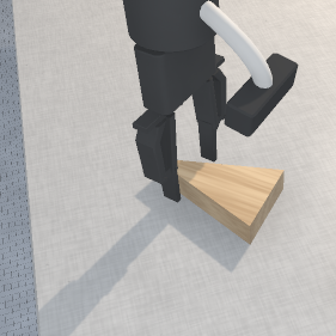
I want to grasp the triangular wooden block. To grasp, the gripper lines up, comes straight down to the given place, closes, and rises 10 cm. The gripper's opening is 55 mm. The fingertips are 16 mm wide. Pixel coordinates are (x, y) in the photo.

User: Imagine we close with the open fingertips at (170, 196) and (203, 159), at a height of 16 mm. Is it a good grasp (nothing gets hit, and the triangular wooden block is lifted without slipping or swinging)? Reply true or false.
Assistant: true
